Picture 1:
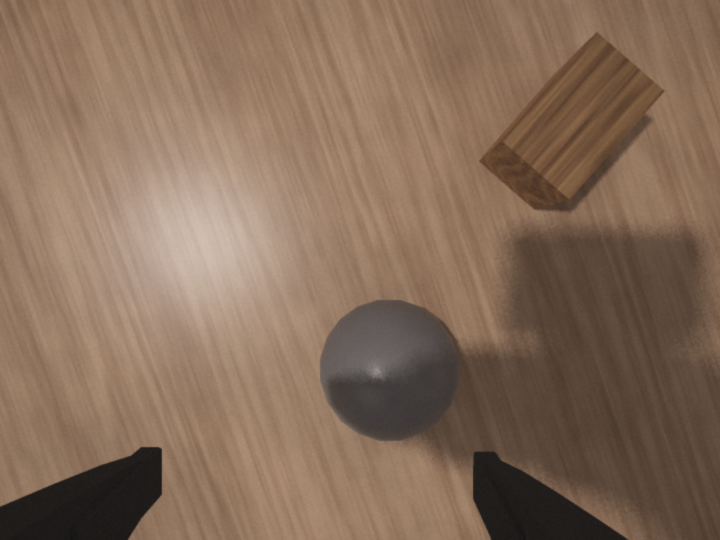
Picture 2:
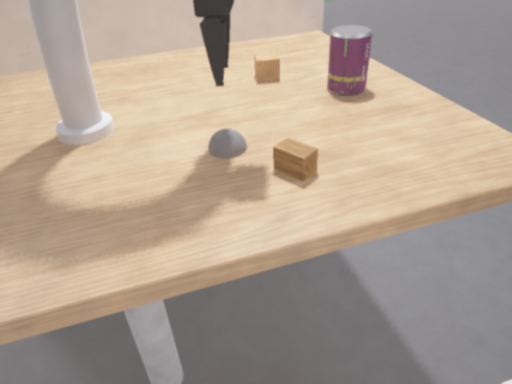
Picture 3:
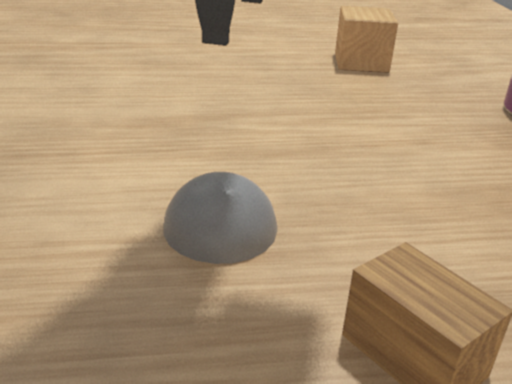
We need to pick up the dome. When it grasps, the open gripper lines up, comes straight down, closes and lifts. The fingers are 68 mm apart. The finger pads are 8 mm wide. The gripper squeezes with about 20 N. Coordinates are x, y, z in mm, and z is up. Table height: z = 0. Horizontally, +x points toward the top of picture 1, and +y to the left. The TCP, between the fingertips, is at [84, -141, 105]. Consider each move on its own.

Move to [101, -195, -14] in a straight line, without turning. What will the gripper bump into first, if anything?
The dome

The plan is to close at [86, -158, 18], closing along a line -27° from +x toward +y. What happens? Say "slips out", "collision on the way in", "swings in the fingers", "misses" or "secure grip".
slips out

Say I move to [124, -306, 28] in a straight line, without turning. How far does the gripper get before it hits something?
All the way

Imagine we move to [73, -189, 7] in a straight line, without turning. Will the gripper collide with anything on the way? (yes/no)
yes
